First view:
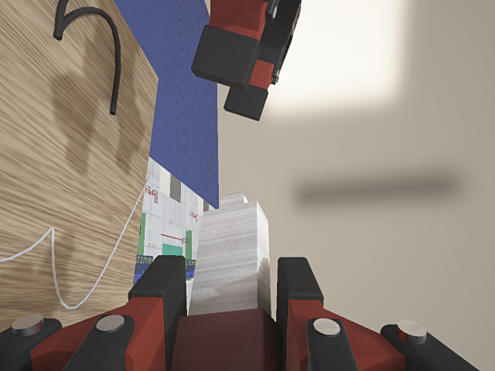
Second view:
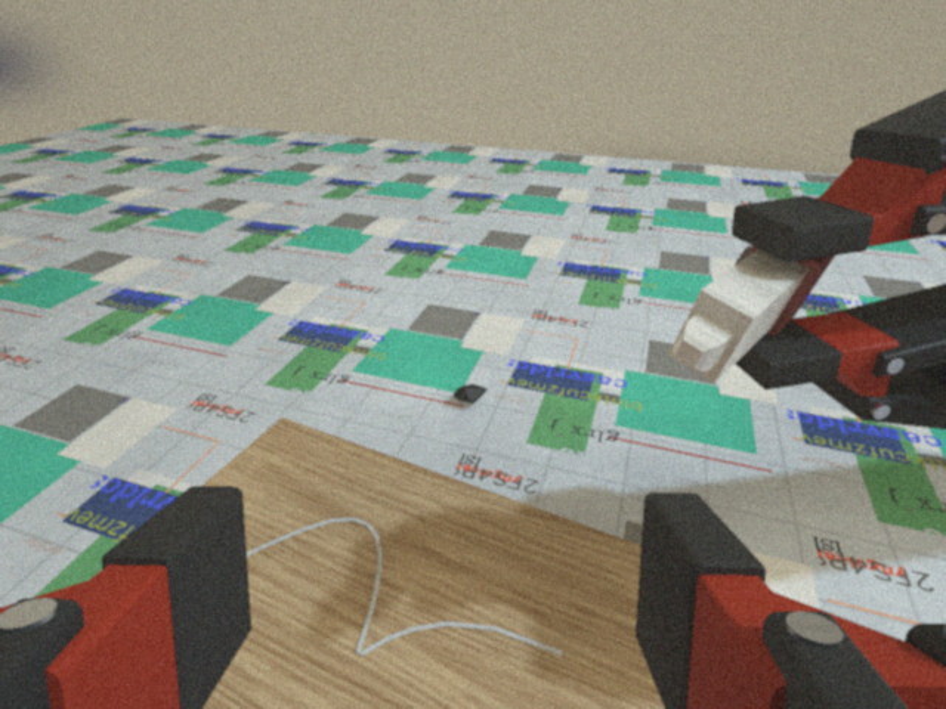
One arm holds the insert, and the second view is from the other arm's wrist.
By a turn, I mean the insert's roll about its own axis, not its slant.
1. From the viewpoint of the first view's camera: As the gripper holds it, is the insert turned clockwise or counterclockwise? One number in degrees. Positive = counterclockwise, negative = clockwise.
20
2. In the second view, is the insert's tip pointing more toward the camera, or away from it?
Toward
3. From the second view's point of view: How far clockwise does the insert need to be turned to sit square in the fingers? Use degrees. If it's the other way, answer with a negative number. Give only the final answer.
-20
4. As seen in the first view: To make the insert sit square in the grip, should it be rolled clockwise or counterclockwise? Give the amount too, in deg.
20 deg clockwise
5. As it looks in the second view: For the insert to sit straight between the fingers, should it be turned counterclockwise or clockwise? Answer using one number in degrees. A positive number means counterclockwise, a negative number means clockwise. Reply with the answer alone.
20
